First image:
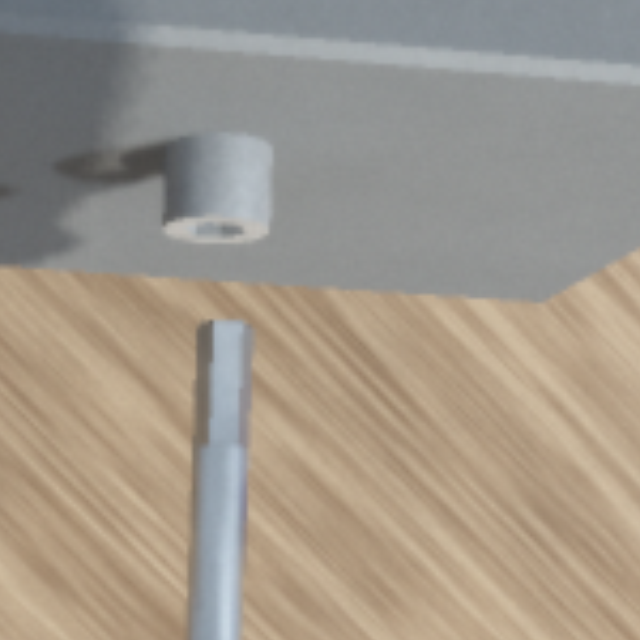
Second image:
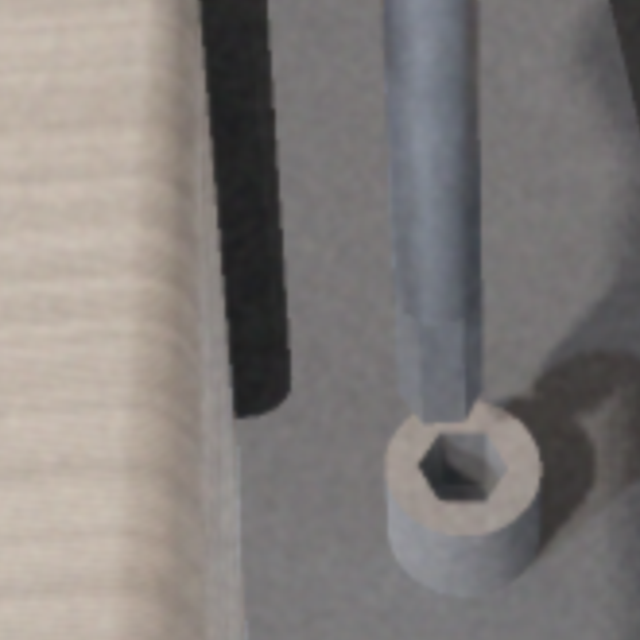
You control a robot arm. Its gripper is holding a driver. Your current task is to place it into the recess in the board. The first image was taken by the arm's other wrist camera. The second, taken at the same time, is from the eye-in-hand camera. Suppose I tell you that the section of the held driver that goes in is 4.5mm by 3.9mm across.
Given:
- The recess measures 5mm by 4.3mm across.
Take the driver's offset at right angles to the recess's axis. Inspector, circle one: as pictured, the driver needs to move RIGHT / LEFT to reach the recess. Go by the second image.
Right
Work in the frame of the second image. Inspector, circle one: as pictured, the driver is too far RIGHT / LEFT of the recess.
Left
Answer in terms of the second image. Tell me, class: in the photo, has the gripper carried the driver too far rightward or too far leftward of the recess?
It has carried it too far leftward.
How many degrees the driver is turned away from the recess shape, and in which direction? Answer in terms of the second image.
7° counterclockwise
